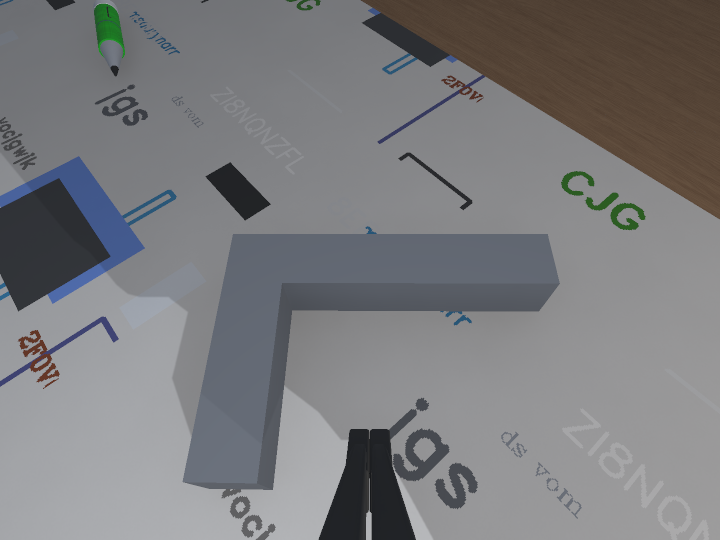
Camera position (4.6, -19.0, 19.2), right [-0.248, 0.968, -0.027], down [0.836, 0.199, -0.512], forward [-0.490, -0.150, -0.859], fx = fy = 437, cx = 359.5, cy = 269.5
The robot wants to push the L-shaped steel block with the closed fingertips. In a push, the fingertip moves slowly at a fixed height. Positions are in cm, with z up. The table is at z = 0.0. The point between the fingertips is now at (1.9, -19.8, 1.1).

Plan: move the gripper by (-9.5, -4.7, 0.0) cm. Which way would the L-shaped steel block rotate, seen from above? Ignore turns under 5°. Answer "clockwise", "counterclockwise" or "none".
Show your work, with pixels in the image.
The push goes from (369, 446) to (323, 230).
In the image, it goes mostly up.
The center of mass is at (342, 308).
The push's line passes through the center of mass.
Pushing up, through the center of mass, slides it with almost no turn.
Answer: none
